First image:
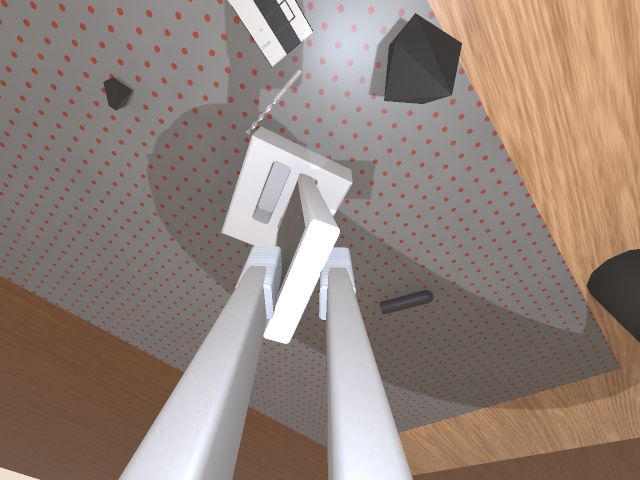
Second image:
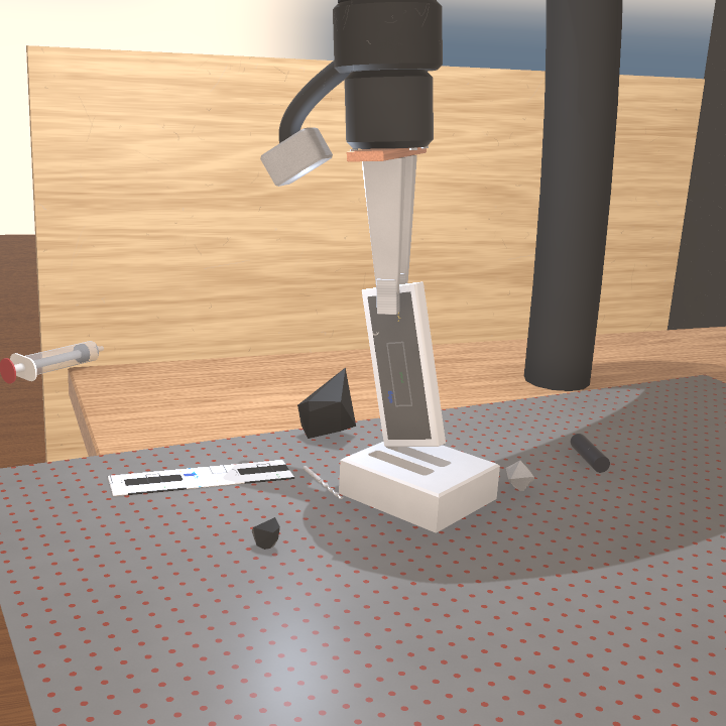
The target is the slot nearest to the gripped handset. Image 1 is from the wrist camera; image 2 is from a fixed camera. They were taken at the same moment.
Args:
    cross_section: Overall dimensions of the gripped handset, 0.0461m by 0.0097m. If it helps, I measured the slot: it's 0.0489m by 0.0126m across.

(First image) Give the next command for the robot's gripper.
Tilt the gripped handset's back end 4 degrees to the left and 16 degrees away from the viewer, pivoting on its tip. Shift the gripped handset 1.1 mm to the right and 2.8 mm away from the viewer. Then push it straight in.

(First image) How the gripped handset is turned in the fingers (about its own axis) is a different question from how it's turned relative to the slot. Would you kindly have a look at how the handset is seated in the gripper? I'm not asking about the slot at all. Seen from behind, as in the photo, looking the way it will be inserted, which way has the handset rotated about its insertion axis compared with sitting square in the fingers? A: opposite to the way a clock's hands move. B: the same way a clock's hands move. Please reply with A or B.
B

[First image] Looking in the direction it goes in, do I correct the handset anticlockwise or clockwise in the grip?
anticlockwise
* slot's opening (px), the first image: (296, 206)
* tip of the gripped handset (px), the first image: (294, 206)
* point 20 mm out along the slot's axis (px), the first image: (292, 220)
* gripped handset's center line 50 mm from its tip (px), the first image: (295, 230)
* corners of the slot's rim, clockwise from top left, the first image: (301, 172), (318, 180), (291, 235), (276, 228)
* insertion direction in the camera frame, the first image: [0.05, -0.57, 0.82]
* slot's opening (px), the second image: (418, 454)
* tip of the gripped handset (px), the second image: (414, 445)
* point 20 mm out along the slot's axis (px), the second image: (420, 427)
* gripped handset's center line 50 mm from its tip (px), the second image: (404, 372)
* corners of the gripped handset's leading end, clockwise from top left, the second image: (383, 446), (391, 443), (446, 443), (438, 446)
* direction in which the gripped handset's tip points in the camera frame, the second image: [0.14, 0.98, 0.10]
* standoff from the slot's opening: 6.6 mm
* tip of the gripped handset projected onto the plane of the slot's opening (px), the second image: (413, 453)
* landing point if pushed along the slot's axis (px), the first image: (295, 202)

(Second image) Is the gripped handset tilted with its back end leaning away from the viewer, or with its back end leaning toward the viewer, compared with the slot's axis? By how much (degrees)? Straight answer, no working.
away, 11 degrees
